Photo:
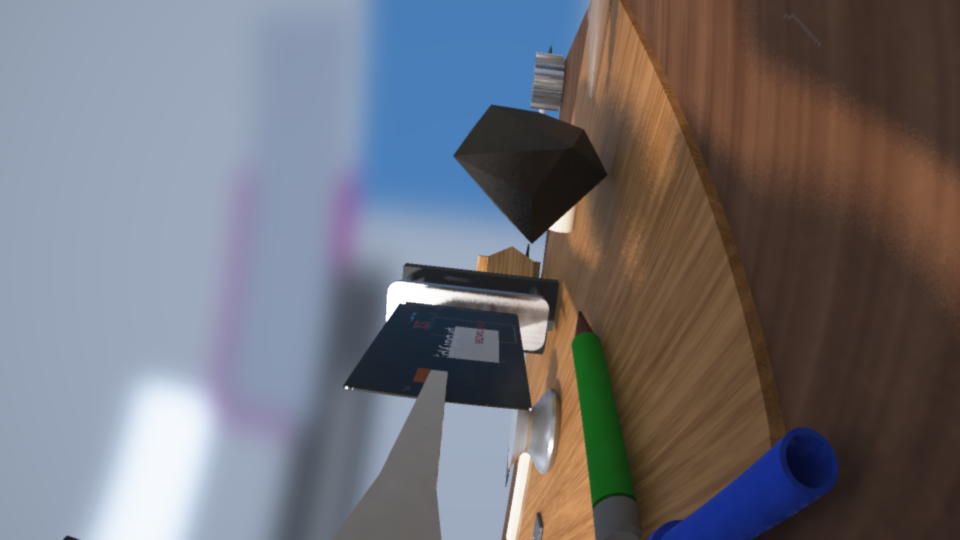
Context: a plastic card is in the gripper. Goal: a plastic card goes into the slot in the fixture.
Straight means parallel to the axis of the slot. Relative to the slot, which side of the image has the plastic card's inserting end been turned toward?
Left
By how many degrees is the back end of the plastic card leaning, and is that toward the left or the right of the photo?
2.0°, toward the right.
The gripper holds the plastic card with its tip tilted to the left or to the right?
The tip is tilted to the left.
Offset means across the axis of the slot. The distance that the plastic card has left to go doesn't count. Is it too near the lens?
Yes
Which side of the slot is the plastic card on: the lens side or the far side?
the lens side
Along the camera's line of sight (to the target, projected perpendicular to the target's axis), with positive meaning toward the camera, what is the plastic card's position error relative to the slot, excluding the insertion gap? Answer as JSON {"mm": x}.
{"mm": 5}
